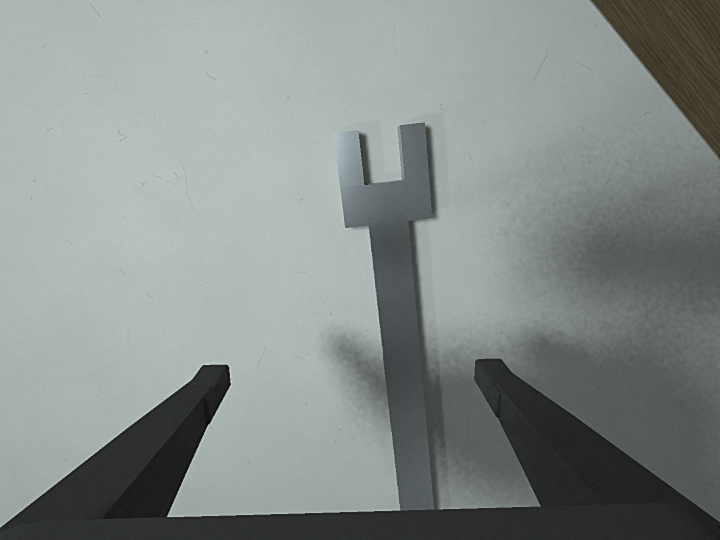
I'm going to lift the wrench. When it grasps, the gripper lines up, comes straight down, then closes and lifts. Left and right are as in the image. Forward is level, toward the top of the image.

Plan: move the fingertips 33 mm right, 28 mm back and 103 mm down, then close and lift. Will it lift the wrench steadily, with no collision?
Yes.

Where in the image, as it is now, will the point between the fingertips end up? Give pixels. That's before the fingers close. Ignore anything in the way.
(406, 333)

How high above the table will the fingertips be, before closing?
5 mm
